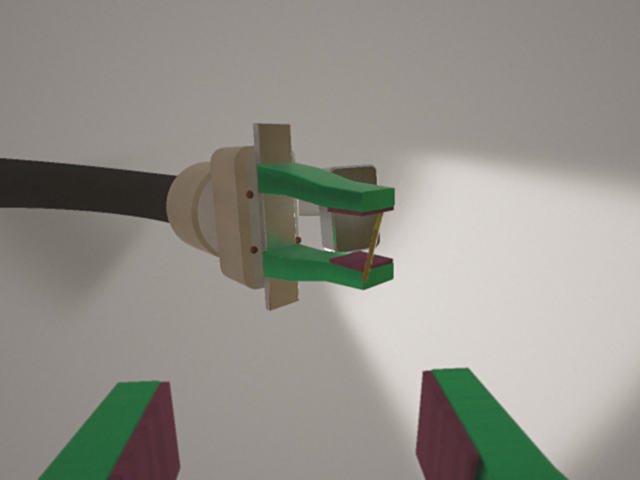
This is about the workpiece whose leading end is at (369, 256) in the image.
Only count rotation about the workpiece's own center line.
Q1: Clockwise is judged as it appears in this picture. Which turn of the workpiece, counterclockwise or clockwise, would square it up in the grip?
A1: Counterclockwise
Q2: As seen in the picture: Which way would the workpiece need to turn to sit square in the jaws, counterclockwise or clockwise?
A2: Counterclockwise
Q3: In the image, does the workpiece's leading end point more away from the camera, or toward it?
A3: Toward
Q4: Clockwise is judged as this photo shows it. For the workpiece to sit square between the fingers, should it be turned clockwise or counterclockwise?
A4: Counterclockwise
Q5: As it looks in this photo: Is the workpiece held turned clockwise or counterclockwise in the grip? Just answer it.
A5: Clockwise
